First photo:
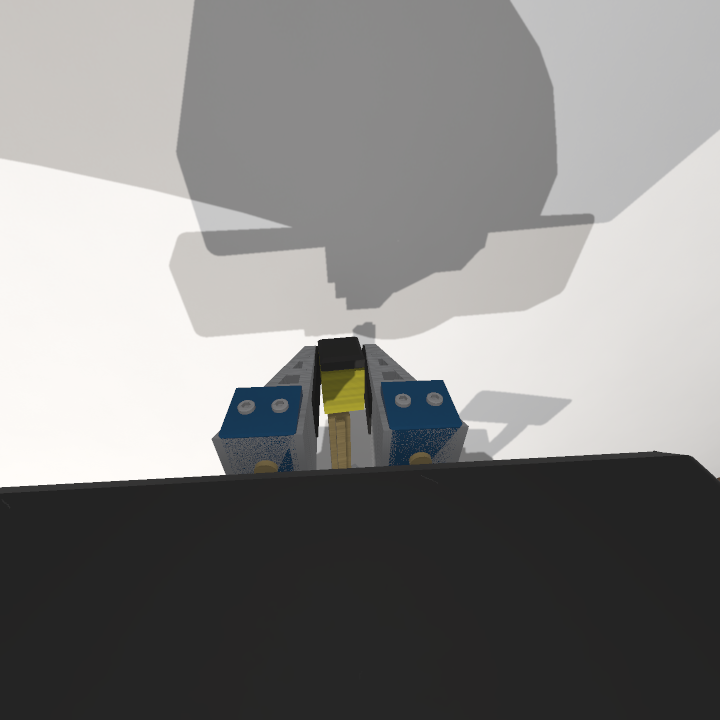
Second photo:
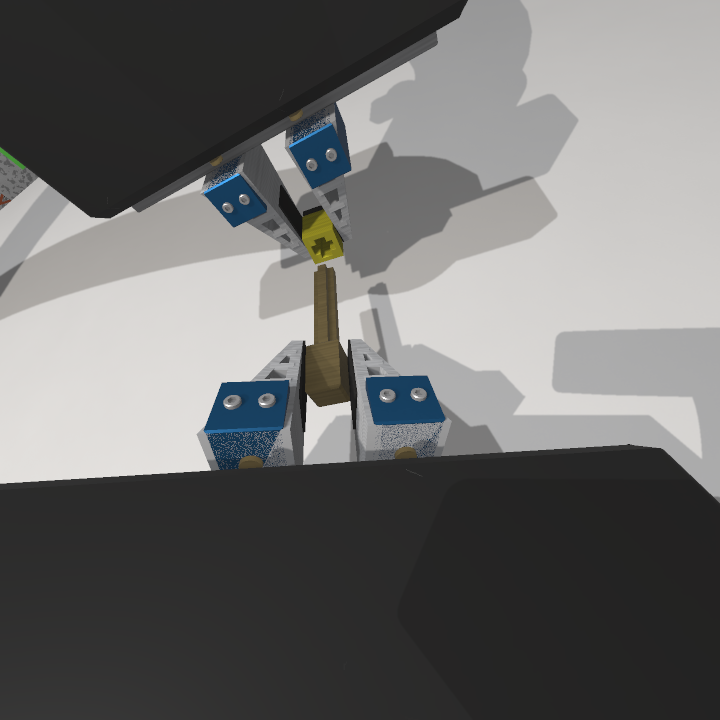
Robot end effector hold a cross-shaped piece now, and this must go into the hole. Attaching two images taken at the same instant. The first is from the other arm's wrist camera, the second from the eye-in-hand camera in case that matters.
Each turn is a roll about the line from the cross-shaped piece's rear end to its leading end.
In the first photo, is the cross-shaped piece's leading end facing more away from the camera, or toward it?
toward

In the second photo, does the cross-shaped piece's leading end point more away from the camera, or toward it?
away

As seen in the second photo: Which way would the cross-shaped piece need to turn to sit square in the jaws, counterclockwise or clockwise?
clockwise
